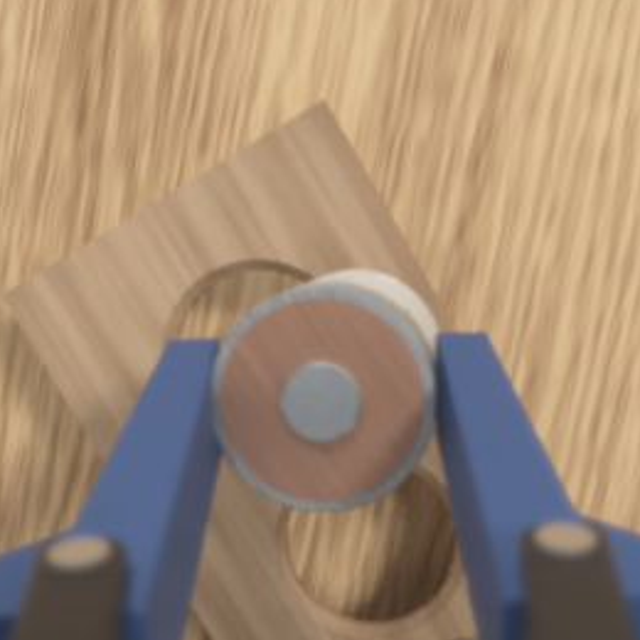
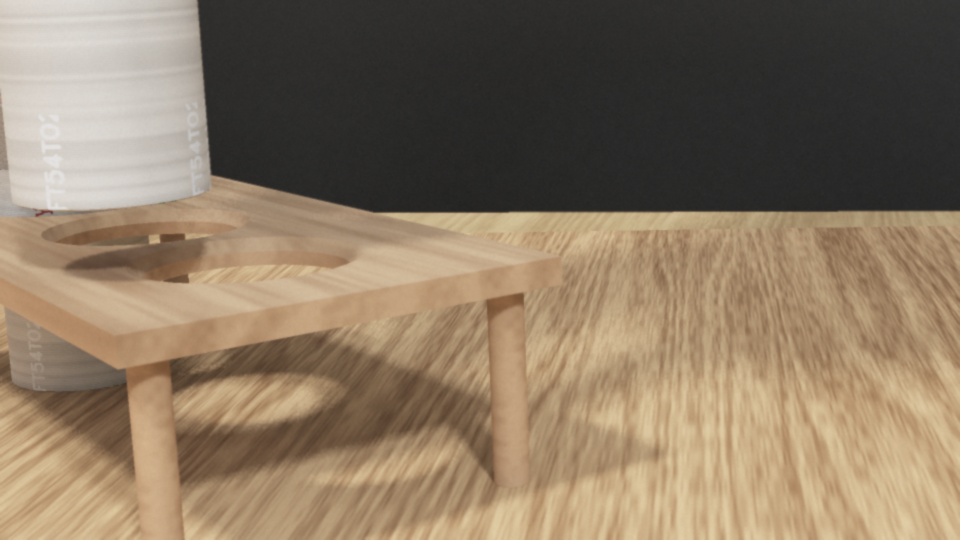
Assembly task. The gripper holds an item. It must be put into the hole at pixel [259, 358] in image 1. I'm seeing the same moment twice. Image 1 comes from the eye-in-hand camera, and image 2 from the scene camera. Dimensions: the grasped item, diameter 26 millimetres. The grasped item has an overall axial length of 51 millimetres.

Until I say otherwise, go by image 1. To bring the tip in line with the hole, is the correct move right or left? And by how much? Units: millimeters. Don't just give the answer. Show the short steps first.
Tip at (357, 354), hole at (259, 358)
Gap along the axis ≈ 9.9 mm
Pushed straight in, it lands at (361, 347)
Its miss has a component of 102.8 px right
Scale that way ≈ 6.14 px/mm
Offset = 102.8 / 6.14 = 16.7 mm
=> Left, 16.7 mm
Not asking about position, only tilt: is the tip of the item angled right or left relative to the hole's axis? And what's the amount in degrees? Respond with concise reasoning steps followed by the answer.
Tip at (357, 354)
50 mm back along its center line: (321, 401)
If it were straight, that would be at (322, 404)
The difference has a component of 1.0 px left
At about 8.8 px/mm, that's 1.0 / 8.8 = 0.1 mm
Its back end leans asin(0.1 / 50) = 0° that way
=> 0 deg
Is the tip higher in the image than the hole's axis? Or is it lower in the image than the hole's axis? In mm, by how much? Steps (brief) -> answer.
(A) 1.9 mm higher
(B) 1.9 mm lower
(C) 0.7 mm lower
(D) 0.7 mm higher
Tip at (357, 354), hole at (259, 358)
Gap along the axis ≈ 9.9 mm
Pushed straight in, it lands at (361, 347)
Its miss has a component of 11.7 px toward the top of the picture
Scale that way ≈ 6.14 px/mm
Offset = 11.7 / 6.14 = 1.9 mm
=> A
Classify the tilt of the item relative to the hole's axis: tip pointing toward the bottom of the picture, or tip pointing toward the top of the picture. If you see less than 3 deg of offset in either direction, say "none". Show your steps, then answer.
Tip at (357, 354)
50 mm back along its center line: (321, 401)
If it were straight, that would be at (322, 404)
The difference has a component of 3.3 px toward the top of the picture
At about 8.74 px/mm, that's 3.3 / 8.74 = 0.4 mm
Its back end leans asin(0.4 / 50) = 0° that way
=> none
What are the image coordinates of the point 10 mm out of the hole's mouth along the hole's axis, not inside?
(248, 366)
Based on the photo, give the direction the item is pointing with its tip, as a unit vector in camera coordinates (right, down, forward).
[0.07, -0.15, 0.99]
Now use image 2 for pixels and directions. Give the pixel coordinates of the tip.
(113, 195)
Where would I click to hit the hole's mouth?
(245, 258)
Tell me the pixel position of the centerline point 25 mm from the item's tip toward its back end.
(96, 6)
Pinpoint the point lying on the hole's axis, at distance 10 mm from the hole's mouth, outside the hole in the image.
(240, 186)
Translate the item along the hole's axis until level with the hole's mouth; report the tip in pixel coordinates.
(120, 267)
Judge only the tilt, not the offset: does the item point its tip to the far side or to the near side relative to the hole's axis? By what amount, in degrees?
0 deg
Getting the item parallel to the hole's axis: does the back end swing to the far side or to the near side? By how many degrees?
0 deg
